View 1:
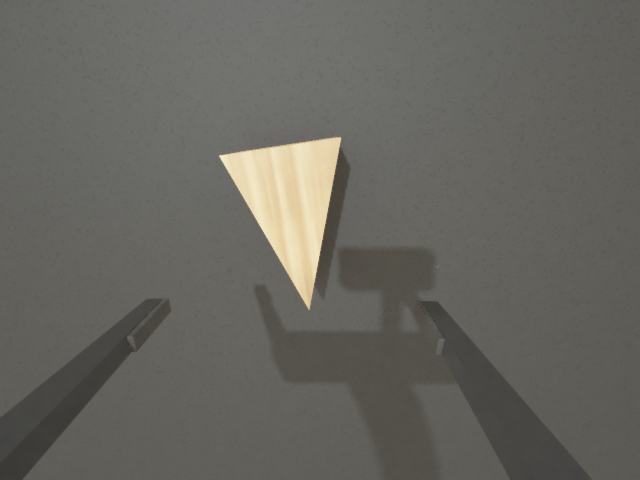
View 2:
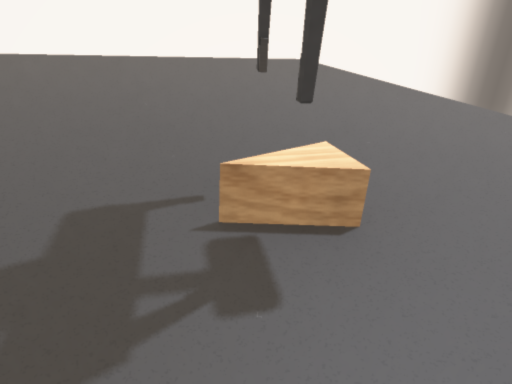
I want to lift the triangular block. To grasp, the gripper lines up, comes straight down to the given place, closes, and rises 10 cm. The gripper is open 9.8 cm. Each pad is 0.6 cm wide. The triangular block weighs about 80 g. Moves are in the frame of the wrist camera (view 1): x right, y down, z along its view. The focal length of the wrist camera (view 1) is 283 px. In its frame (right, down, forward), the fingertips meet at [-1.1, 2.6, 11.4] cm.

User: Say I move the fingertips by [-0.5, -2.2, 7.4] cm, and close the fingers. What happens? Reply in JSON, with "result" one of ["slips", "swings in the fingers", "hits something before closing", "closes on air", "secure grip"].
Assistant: {"result": "secure grip"}
